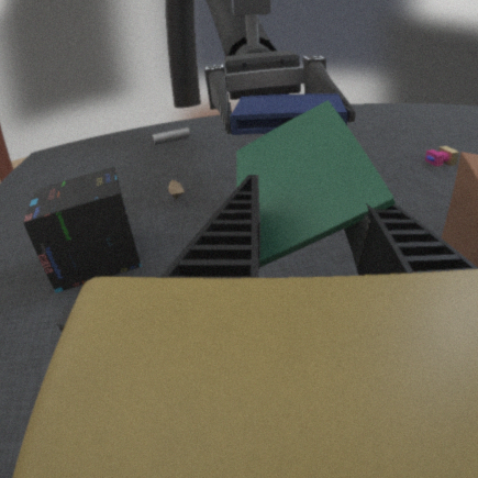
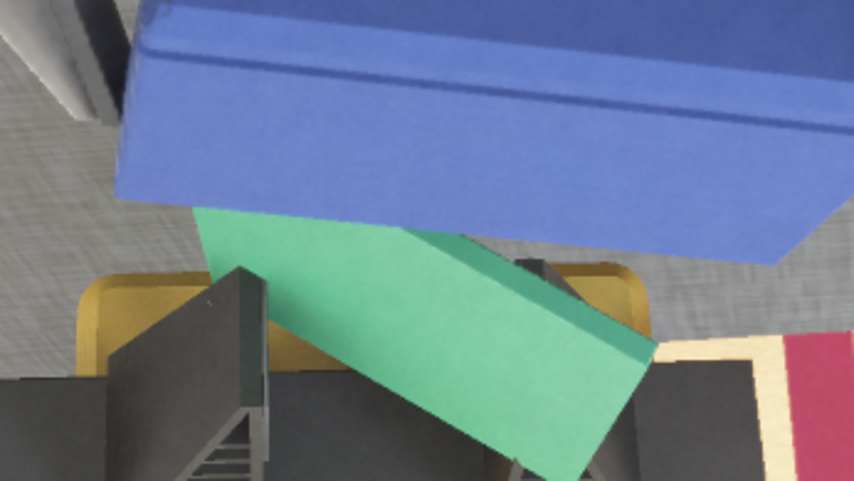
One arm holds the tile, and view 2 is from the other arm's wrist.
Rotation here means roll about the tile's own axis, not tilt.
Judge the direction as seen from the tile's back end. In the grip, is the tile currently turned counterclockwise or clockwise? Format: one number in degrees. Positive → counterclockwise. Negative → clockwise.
31.7
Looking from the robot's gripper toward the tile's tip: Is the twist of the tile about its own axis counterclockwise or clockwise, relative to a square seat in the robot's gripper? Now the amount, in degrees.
Counterclockwise, 31.7°
